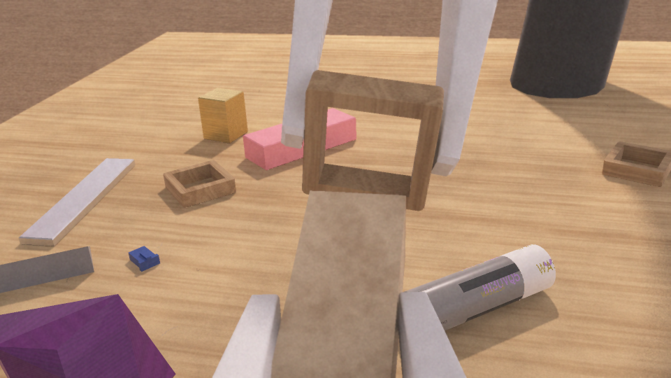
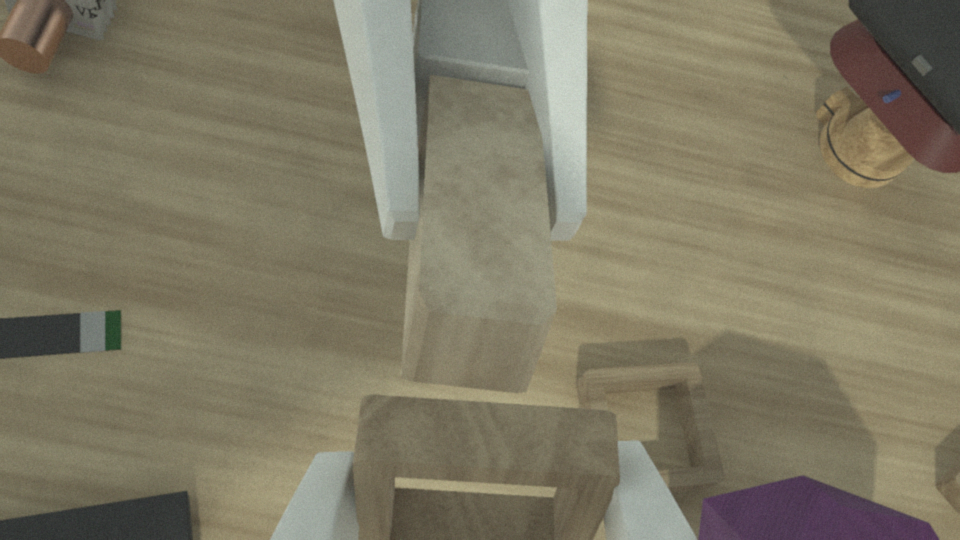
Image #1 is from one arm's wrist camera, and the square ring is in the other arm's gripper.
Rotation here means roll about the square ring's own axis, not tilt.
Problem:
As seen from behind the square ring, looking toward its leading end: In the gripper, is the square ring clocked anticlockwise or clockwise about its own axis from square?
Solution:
Clockwise
